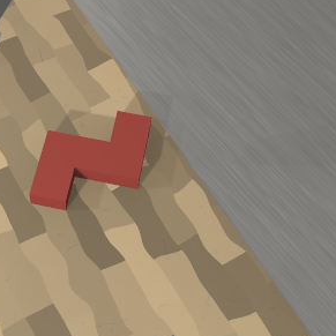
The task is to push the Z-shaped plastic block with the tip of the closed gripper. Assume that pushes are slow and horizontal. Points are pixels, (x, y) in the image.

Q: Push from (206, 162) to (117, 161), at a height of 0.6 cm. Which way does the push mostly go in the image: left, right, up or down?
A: left

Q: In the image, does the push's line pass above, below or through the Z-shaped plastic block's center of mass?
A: Through it

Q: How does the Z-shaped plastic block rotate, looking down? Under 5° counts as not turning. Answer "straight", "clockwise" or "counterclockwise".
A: straight
